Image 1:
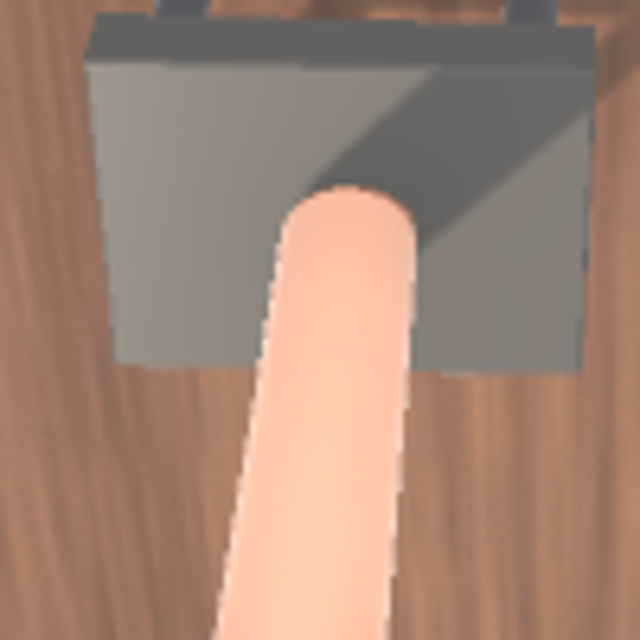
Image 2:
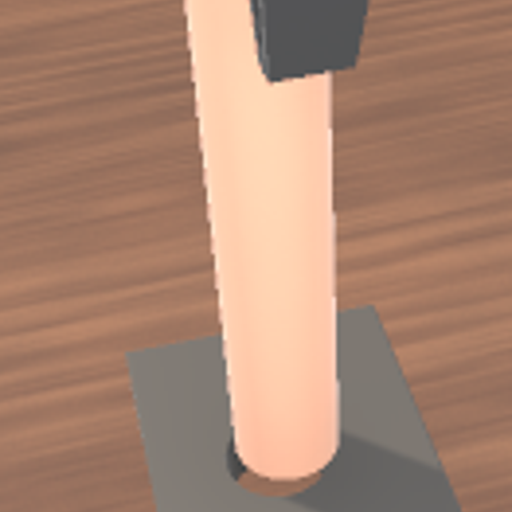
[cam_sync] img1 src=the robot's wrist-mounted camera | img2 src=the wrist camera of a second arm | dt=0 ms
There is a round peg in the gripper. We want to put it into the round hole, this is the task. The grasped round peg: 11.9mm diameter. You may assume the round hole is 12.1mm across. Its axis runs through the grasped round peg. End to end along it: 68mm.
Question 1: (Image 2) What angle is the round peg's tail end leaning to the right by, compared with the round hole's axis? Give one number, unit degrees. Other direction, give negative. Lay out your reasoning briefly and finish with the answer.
Tip at [287, 445]
30 mm back along its center line: [273, 246]
If it were straight, that would be at [273, 246]
The difference has a component of 0.0 px to the right
At about 10.14 px/mm, that's 0.0 / 10.14 = 0.0 mm
Its tail end leans asin(0.0 / 30) = 0° that way
=> 0
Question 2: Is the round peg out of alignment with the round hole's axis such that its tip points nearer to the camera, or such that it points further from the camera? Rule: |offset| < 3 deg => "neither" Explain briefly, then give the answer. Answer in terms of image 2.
If it were straight, the round peg would be seen about 41° from end-on
It's seen about 41° from end-on
Its tail end leans 41 - 41 = 0°
=> neither
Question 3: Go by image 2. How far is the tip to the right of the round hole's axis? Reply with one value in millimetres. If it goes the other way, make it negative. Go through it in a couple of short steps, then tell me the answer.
Tip at [287, 445], round hole at [277, 455]
Gap along the axis ≈ 1.4 mm
Pushed straight in, it lands at [287, 453]
Its miss has a component of 10.6 px to the right
Scale that way ≈ 8.58 px/mm
Offset = 10.6 / 8.58 = 1.2 mm
=> 1.2
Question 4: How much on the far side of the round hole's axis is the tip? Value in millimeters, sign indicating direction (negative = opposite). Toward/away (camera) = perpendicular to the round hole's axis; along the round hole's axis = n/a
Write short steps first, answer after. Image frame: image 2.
Image 2: tip at [287, 445], round hole at [277, 455]
Image 1: tip at [349, 239], round hole at [351, 241]
Let g be the gap along the axis, d the offset away from image 2's camera, and s the offset to the right in image 2
s ≈ 1.2 mm
In image 2 it looks 1.1 mm out along the axis: 0.65 g + 0.76 d - 0.01 s = 1.1
In image 1 it looks -0.2 mm across the axis (right is positive): -1.0 d + 0.06 s = -0.2
Solving: g = 1.4 mm, d = 0.3 mm
=> 0.3
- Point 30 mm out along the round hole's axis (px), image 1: [324, 464]
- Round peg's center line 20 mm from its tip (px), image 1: [332, 382]
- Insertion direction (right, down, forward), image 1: [0.00, -0.56, 0.83]
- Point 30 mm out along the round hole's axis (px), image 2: [262, 259]
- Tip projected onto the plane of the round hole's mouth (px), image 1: [350, 229]
